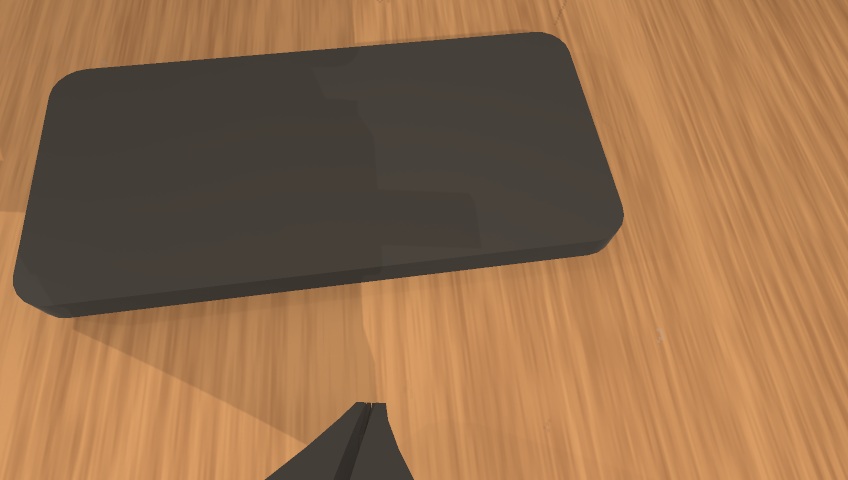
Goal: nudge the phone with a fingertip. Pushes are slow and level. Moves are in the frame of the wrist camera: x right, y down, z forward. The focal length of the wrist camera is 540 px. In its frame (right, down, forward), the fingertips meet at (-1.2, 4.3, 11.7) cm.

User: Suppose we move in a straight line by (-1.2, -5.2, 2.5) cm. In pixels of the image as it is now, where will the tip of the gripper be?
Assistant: (332, 204)

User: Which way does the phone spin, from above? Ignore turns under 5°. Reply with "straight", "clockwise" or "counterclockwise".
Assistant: straight

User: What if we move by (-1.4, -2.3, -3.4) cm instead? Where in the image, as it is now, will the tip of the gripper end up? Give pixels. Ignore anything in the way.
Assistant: (259, 369)
